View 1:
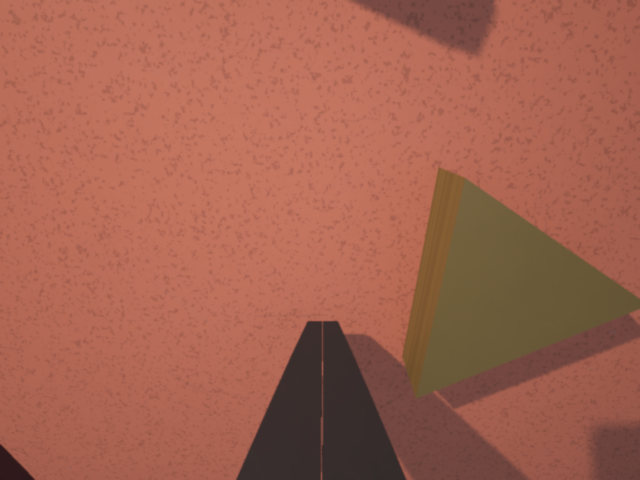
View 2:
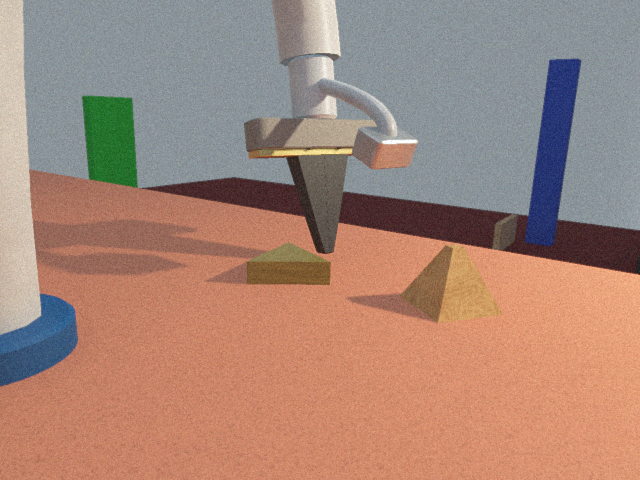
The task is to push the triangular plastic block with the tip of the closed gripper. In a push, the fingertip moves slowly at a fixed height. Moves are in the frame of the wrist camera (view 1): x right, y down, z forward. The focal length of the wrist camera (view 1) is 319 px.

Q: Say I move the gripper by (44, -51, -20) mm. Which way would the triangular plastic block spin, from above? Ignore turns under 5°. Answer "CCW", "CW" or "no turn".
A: CW

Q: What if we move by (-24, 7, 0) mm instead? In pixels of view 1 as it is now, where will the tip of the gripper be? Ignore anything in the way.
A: (250, 355)
